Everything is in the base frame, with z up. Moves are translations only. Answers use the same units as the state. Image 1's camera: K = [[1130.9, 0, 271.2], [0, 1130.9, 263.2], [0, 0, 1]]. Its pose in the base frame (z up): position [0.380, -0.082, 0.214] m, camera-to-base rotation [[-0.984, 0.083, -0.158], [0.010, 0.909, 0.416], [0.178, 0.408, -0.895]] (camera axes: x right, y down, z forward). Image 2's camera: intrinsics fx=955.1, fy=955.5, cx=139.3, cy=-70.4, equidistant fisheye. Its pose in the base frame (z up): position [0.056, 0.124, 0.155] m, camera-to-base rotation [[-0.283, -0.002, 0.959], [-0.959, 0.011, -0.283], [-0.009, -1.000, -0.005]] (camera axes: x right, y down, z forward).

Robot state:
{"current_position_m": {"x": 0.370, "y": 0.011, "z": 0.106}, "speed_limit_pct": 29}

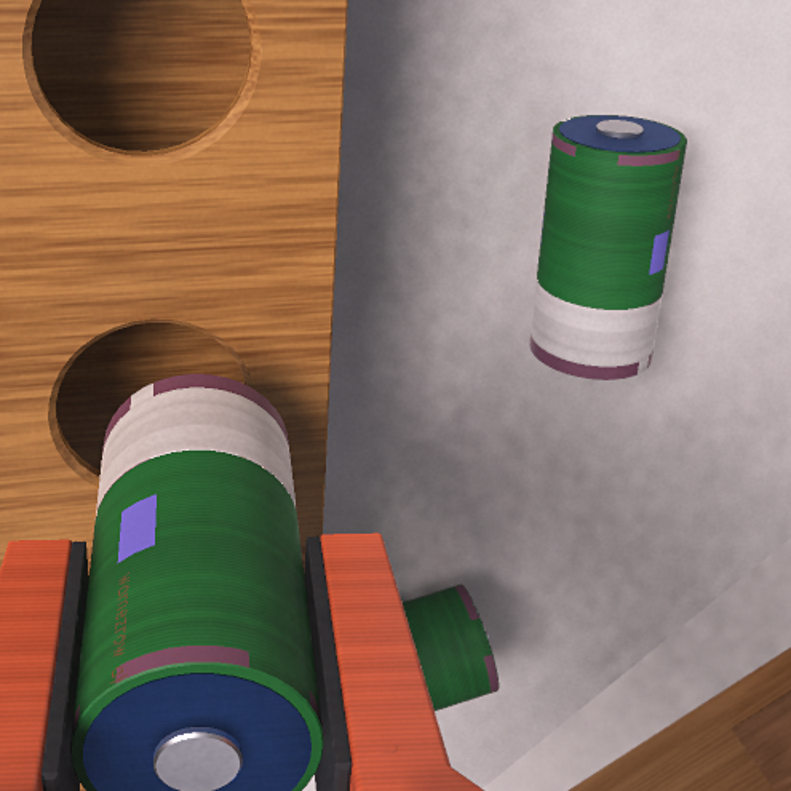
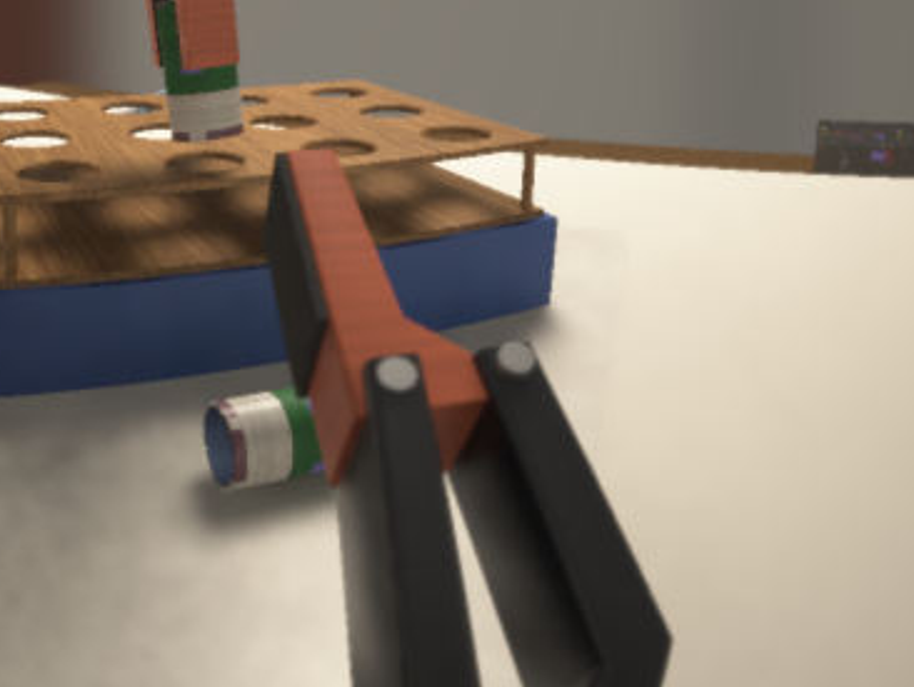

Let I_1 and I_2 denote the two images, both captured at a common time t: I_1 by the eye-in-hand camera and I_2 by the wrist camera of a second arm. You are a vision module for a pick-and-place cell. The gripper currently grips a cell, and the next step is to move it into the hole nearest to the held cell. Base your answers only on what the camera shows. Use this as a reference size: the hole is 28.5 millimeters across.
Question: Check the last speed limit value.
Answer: 29%
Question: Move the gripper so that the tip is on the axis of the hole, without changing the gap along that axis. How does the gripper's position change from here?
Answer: {"x": 0.005, "y": -0.001, "z": 0.000}
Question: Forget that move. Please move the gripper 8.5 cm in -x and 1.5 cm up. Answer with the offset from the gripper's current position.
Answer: {"x": -0.085, "y": 0.000, "z": 0.015}
